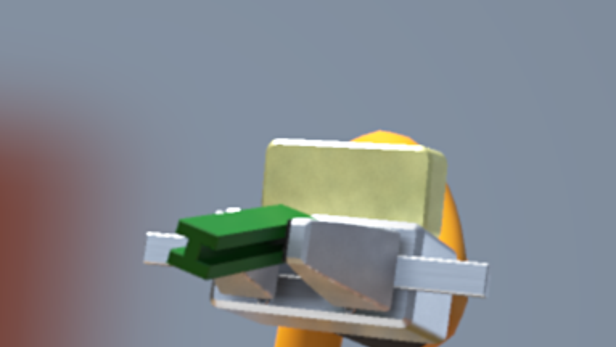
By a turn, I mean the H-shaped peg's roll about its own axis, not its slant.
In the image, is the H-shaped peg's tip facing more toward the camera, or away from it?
Toward

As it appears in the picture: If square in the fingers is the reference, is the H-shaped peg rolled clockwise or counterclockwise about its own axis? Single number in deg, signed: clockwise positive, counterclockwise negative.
15
